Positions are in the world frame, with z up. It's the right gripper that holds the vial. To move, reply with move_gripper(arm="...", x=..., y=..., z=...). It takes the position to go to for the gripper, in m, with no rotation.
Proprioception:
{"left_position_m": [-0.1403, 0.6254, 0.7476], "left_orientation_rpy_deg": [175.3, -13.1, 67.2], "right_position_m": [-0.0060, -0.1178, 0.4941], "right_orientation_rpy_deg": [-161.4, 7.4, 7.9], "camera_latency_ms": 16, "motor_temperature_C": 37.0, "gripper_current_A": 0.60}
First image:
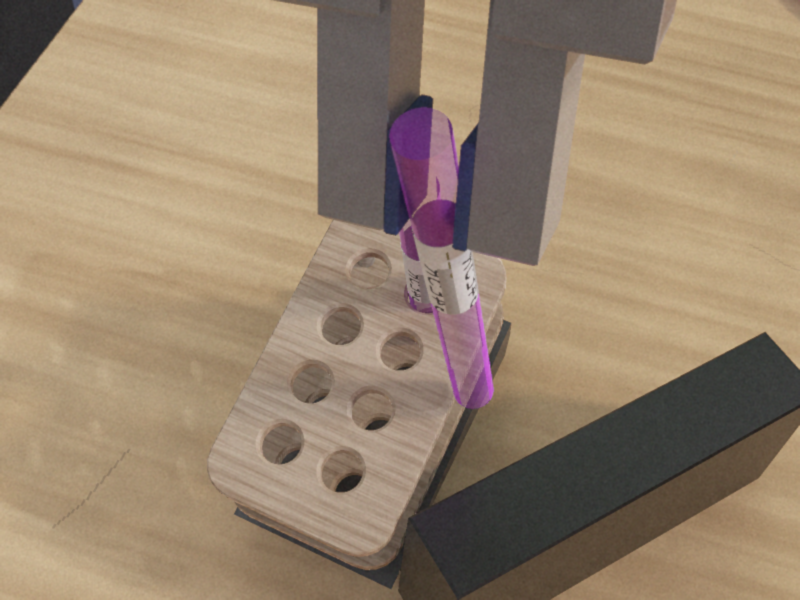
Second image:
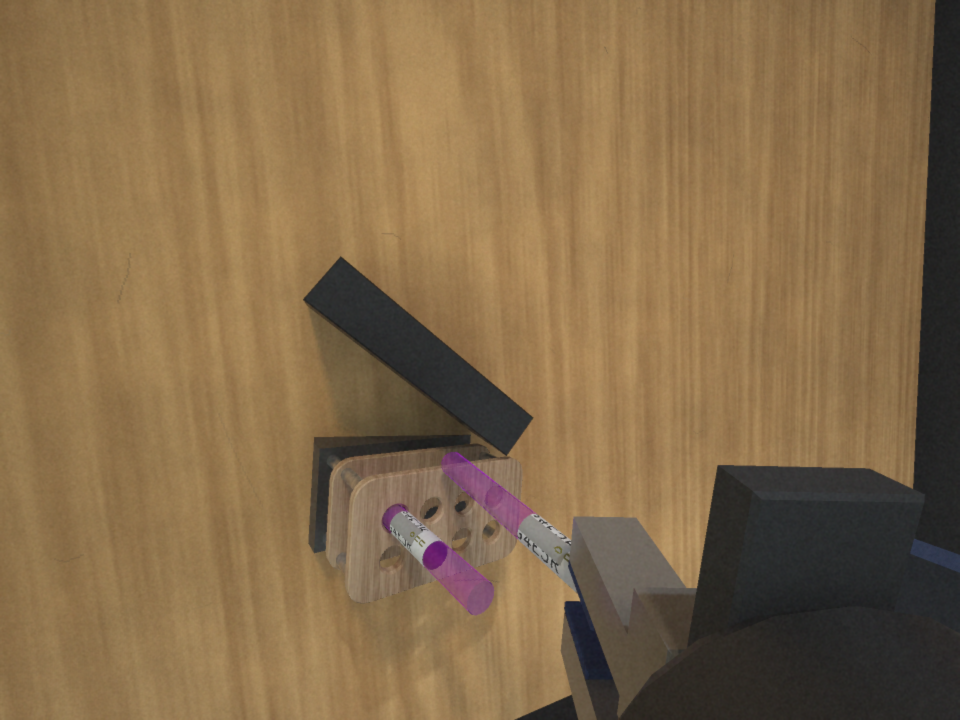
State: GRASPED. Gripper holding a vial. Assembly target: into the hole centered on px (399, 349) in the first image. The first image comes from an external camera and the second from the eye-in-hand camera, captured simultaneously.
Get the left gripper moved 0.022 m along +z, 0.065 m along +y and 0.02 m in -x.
move_gripper(arm="left", x=-0.1603, y=0.6904, z=0.7696)
